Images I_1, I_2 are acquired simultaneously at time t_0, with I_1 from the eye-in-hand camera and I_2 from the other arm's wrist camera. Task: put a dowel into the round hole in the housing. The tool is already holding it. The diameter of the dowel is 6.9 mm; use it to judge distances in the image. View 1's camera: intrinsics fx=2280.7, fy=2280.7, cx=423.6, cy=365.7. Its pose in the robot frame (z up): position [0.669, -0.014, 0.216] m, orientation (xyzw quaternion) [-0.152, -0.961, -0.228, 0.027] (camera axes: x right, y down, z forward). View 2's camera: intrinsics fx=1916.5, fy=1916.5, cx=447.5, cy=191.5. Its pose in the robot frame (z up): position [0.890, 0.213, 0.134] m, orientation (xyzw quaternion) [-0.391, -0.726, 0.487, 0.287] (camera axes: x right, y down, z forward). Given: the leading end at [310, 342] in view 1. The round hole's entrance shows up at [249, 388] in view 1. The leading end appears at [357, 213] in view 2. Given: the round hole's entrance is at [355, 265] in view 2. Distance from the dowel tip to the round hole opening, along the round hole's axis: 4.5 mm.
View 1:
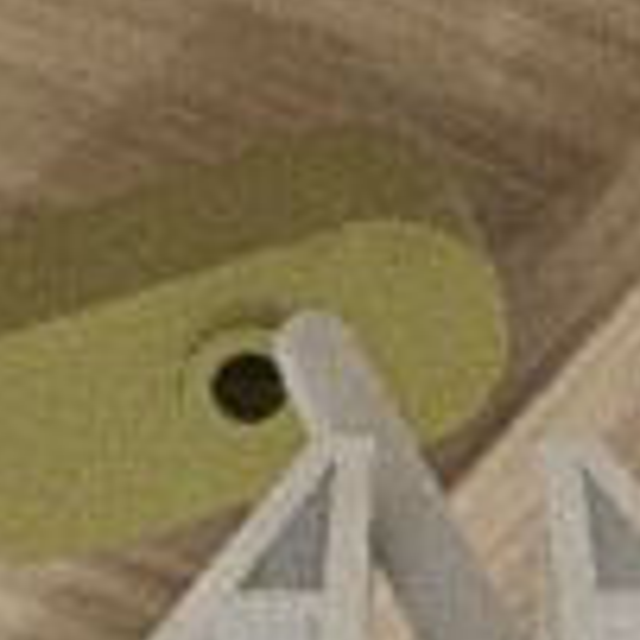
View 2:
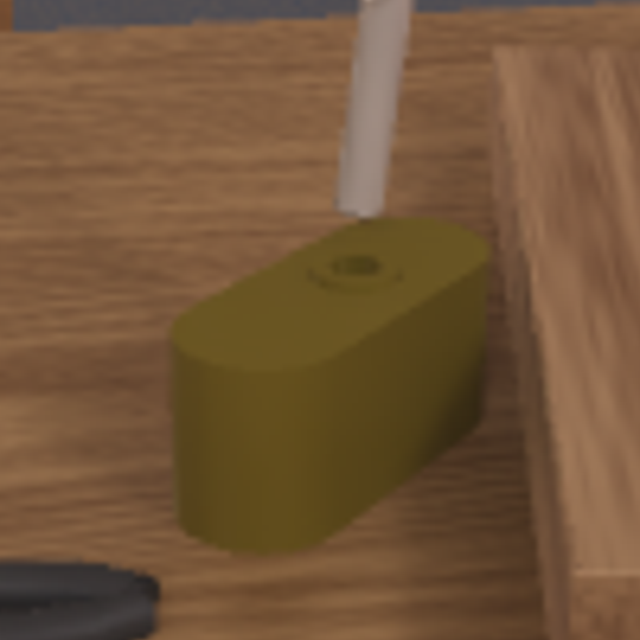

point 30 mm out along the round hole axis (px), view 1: [270, 552]
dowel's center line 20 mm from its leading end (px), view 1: [365, 444]
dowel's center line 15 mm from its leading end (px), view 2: [371, 111]
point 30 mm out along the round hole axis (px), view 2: [359, 58]
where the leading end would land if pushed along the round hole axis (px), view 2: [356, 242]
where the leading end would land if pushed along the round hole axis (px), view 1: [306, 321]
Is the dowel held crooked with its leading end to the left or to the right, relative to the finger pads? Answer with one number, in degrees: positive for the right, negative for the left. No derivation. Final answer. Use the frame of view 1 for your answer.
-15
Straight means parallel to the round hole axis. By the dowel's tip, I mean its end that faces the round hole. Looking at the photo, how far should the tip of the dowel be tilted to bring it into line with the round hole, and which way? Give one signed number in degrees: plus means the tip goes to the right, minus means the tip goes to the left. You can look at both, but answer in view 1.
8°
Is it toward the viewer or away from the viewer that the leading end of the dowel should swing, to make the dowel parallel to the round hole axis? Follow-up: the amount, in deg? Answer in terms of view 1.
away, 1 degree
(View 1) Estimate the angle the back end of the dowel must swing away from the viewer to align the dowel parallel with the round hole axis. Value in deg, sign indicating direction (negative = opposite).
-1
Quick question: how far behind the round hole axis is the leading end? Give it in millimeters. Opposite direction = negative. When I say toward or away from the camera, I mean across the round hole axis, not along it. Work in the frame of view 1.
-5.8
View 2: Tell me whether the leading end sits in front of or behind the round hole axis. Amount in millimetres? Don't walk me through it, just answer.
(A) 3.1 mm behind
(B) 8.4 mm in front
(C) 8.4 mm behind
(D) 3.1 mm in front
C
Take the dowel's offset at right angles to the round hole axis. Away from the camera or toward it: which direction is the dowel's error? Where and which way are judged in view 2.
Away from the camera.
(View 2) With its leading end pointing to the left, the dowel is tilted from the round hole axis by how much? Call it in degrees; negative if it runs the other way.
7
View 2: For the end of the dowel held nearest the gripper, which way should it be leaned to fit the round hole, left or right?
left
